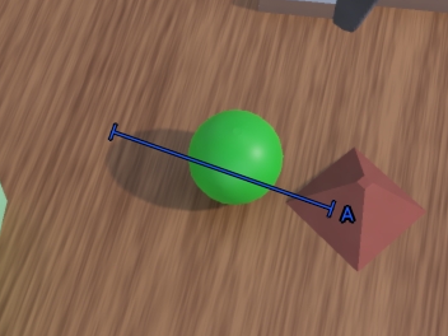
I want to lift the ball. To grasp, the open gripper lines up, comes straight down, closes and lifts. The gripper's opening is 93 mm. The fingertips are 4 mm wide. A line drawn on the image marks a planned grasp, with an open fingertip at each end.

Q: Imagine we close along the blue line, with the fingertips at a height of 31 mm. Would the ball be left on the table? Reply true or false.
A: true
